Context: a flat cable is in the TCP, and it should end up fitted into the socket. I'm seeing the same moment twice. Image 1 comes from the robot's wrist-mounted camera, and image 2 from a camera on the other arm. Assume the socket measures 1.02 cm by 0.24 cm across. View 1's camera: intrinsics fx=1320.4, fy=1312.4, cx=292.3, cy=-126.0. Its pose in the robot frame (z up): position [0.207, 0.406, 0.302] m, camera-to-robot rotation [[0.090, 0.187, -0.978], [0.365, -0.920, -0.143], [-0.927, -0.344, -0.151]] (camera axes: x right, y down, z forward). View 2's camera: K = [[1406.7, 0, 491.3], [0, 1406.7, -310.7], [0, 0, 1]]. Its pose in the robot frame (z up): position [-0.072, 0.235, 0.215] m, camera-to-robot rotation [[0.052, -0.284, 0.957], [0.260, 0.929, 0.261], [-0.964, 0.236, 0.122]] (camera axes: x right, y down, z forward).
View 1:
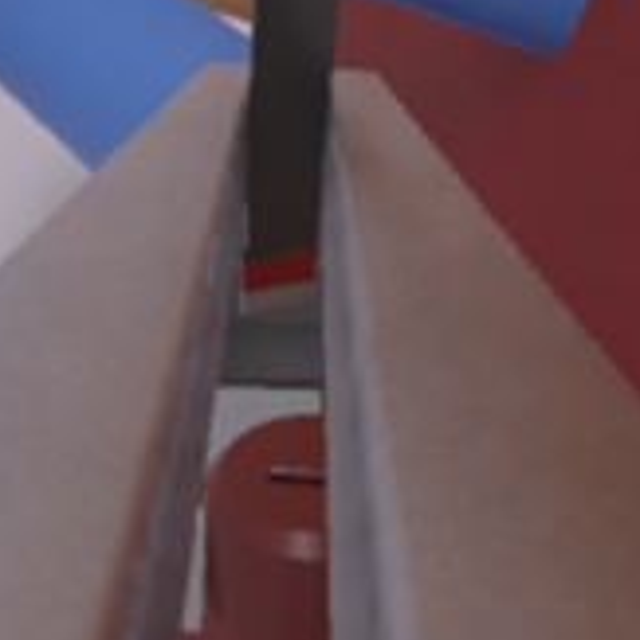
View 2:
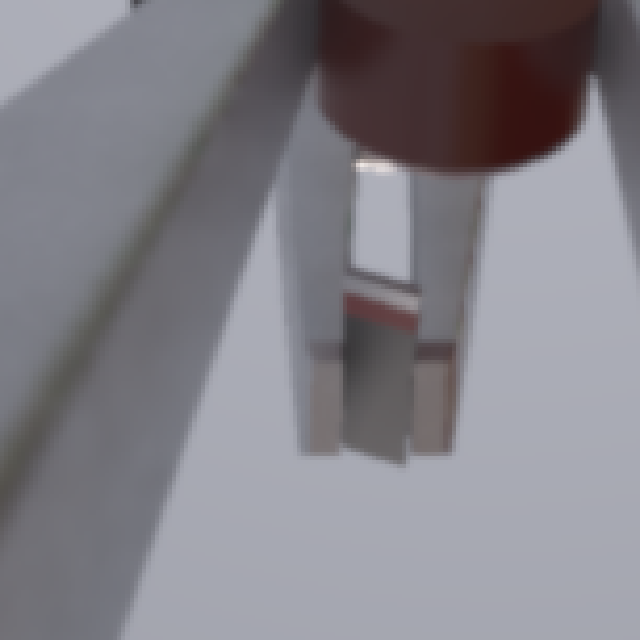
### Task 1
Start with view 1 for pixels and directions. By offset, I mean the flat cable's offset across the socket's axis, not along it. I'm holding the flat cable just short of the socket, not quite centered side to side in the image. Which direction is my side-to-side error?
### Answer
Leftward.
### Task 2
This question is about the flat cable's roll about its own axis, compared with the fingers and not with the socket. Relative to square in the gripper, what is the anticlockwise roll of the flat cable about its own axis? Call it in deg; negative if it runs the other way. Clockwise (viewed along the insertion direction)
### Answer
17
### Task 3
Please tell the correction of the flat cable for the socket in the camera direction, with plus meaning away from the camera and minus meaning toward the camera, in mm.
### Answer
+1.6 mm
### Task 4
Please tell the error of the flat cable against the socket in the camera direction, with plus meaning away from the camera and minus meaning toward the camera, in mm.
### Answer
-1.6 mm
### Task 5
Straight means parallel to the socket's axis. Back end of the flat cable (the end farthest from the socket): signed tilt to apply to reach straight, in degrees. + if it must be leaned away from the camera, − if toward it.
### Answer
27°
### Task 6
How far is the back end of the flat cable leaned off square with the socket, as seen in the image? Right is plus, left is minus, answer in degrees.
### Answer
2°
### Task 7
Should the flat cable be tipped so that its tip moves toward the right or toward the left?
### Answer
Its tip should move toward the right.
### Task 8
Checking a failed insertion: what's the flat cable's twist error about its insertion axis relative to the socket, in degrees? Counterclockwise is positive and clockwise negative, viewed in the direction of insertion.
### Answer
22°
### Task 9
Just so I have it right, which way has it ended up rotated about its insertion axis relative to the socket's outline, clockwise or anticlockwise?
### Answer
Anticlockwise
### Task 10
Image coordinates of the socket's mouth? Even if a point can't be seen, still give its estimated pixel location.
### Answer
(309, 478)
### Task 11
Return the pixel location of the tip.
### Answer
(277, 303)
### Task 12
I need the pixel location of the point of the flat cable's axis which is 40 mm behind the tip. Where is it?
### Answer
(291, 74)
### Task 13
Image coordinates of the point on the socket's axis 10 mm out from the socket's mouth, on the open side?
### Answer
(311, 407)
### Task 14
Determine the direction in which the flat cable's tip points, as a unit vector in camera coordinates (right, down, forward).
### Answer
[-0.04, 0.79, 0.61]
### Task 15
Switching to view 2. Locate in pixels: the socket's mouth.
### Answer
(442, 94)
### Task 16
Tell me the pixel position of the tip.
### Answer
(382, 280)
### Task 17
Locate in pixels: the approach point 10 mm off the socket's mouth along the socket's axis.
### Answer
(434, 175)
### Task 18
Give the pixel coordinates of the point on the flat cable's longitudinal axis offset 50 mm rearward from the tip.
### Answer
(375, 441)
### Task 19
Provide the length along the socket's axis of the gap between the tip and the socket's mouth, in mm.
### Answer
25.1 mm
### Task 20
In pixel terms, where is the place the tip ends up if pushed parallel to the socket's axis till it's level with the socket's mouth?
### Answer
(399, 83)
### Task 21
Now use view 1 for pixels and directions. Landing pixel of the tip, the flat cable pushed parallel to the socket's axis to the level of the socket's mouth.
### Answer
(274, 485)
